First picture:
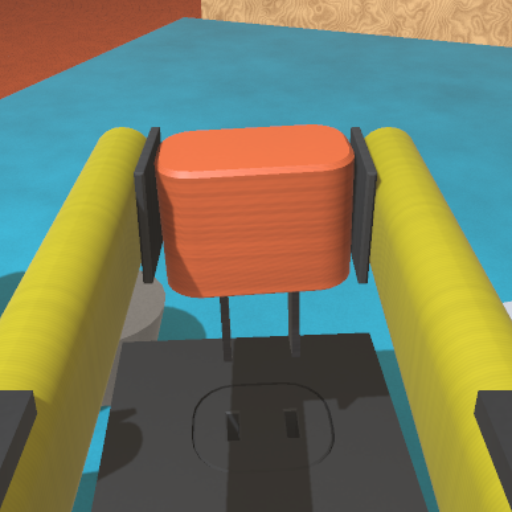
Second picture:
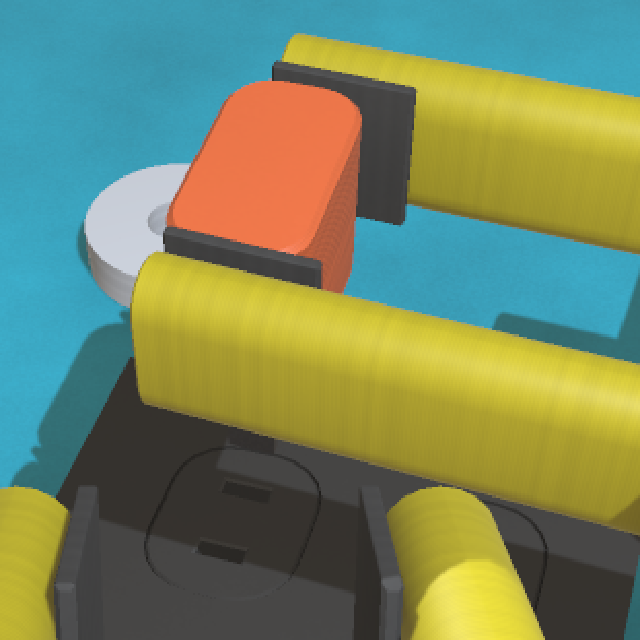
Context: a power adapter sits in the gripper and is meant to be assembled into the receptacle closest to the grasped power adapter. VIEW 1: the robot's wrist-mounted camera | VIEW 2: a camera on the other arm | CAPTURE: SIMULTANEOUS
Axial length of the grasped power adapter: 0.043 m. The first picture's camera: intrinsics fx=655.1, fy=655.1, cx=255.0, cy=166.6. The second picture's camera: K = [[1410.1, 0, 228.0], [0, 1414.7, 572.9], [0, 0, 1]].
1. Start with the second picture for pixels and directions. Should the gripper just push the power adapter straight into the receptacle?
No. Swing the power adapter's rear end 2° away from the camera, pivoting on its tip. Move the power adapter 0.5 cm left and 0.3 cm away from the camera. Then push it straight in.

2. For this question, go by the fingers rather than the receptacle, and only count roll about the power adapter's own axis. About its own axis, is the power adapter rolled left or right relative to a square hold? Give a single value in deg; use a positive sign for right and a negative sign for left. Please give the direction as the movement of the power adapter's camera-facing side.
4

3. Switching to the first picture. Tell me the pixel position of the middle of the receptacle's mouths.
(262, 424)

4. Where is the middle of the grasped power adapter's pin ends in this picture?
(260, 349)

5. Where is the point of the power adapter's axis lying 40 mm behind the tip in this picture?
(254, 161)

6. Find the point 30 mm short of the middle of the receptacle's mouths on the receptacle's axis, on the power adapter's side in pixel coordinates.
(263, 311)

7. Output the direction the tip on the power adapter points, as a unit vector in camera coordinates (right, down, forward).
[0.03, 0.89, 0.45]

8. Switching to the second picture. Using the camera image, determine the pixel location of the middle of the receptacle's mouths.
(233, 520)

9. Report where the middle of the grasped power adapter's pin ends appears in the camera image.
(266, 413)

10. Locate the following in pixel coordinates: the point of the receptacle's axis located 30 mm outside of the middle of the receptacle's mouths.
(227, 379)

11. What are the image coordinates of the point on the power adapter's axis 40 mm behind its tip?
(266, 180)

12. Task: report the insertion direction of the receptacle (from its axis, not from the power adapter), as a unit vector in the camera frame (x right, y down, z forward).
[0.03, 0.62, 0.79]

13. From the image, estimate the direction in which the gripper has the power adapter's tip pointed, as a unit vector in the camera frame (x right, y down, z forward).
[0.02, 0.59, 0.81]

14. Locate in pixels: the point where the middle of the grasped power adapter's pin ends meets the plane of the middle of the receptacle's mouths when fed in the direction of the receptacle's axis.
(268, 532)

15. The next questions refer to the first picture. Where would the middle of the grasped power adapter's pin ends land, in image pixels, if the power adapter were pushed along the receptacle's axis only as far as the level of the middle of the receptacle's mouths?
(260, 446)
